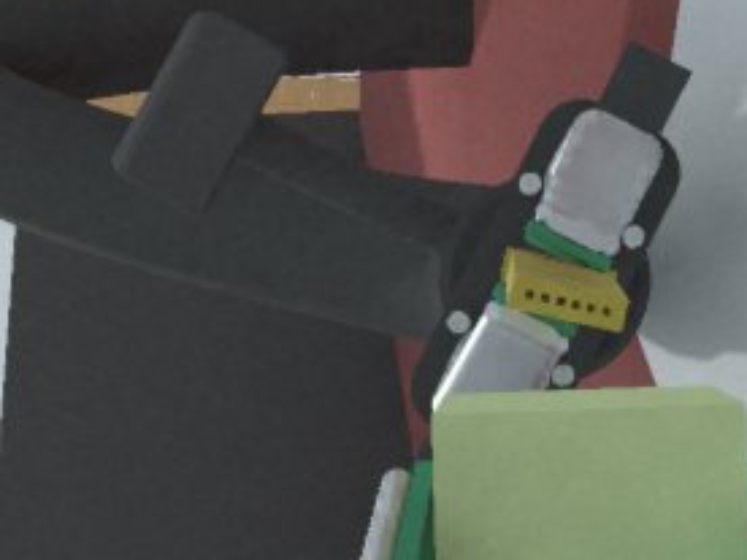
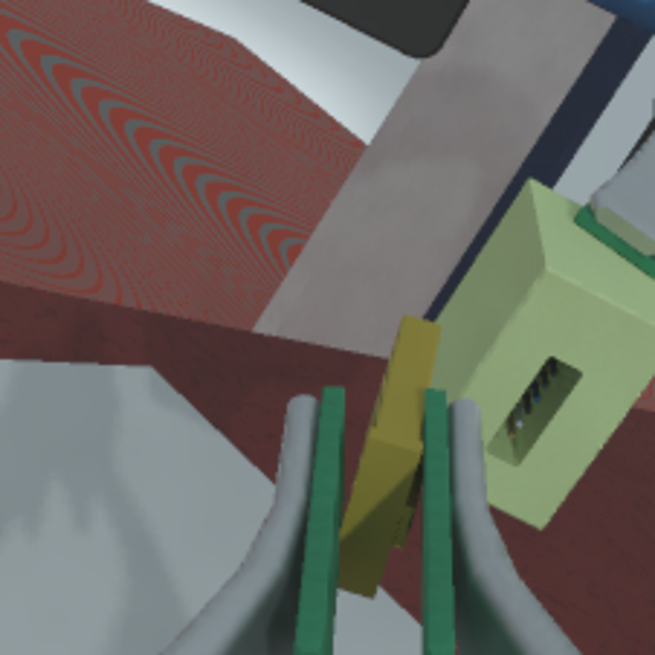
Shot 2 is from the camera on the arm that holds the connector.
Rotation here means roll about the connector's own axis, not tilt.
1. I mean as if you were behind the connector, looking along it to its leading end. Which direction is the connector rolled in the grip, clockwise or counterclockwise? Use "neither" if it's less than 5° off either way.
Clockwise
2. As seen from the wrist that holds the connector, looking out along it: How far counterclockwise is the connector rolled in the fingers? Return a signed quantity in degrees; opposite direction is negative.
-15
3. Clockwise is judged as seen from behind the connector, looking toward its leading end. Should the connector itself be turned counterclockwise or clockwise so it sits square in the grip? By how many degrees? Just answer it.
15° counterclockwise
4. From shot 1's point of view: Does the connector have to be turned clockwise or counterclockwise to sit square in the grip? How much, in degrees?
15° clockwise
